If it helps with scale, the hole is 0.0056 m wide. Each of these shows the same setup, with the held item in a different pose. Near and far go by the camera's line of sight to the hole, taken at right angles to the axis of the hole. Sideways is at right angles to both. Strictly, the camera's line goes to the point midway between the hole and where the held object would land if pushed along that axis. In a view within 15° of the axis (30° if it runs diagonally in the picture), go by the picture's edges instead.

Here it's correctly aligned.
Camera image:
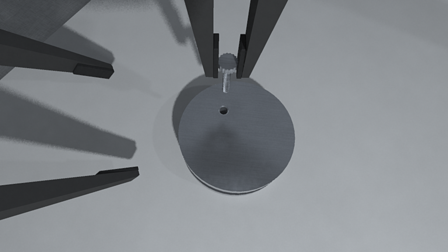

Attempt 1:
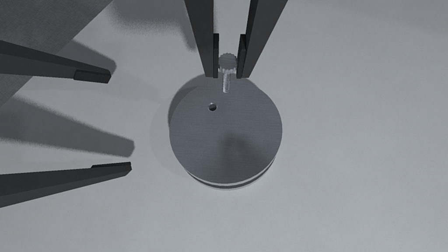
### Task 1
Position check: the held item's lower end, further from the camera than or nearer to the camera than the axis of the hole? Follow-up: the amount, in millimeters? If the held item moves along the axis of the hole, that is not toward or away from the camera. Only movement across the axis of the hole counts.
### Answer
7.7 mm nearer
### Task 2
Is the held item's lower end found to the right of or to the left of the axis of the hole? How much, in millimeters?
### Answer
9.6 mm right
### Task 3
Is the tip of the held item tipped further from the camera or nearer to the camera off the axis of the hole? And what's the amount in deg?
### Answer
3.1 degrees further
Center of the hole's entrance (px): [212, 107]
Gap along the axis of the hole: 32.0 mm

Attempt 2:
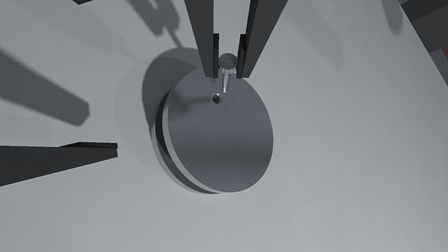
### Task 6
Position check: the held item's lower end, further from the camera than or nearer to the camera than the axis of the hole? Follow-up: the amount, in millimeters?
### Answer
1.7 mm further
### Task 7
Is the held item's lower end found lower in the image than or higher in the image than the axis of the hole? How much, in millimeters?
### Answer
1.7 mm higher
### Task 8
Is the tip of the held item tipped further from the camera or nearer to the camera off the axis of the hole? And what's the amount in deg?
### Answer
24.7 degrees further
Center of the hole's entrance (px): [216, 98]
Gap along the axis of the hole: 8.3 mm
